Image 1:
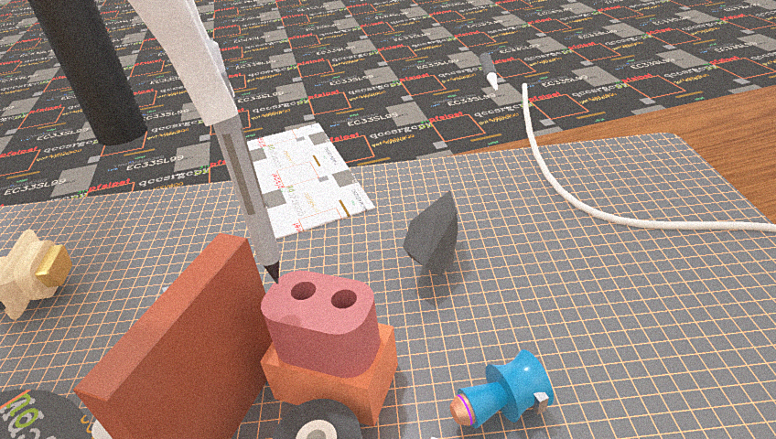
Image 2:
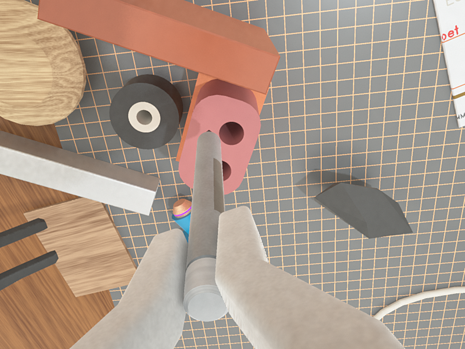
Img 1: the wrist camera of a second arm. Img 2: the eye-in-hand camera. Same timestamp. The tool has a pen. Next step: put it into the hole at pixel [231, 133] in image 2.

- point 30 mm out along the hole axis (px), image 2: (231, 160)
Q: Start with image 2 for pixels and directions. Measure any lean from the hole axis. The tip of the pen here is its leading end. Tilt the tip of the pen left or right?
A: Right
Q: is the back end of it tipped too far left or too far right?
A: right
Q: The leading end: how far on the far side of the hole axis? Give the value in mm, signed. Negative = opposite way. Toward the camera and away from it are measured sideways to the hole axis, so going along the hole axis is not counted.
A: -6
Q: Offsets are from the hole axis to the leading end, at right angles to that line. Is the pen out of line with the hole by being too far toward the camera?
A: Yes
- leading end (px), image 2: (209, 130)
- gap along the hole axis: 15 mm
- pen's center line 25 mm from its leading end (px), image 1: (263, 238)
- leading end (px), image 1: (277, 283)
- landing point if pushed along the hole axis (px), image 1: (284, 306)
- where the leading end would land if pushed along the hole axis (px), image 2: (210, 119)
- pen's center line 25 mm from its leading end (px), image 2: (208, 152)
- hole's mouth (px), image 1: (303, 290)
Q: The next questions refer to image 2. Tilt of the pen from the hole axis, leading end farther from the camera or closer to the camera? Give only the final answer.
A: farther
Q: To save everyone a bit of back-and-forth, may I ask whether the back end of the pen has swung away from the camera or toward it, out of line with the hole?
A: Toward
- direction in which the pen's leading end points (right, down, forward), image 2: [-0.05, -0.43, 0.90]
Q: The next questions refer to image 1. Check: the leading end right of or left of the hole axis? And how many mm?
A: 10 mm left
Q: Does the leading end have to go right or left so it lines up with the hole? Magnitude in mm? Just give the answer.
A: 10 mm right
